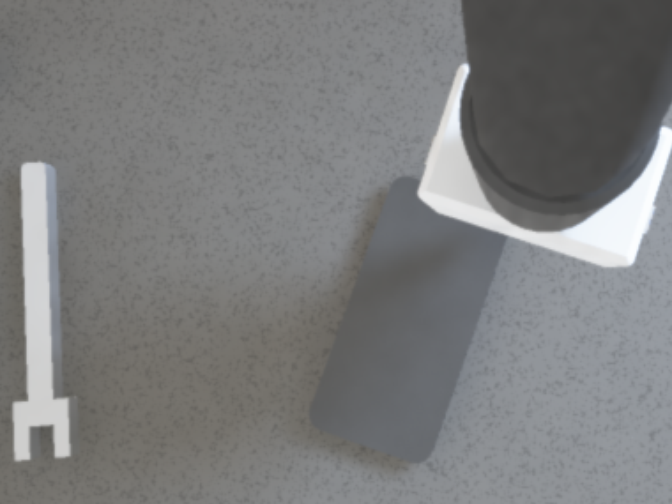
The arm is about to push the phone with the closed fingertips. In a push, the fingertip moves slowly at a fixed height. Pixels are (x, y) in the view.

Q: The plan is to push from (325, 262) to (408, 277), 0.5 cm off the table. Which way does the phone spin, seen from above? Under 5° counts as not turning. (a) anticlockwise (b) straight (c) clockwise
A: c
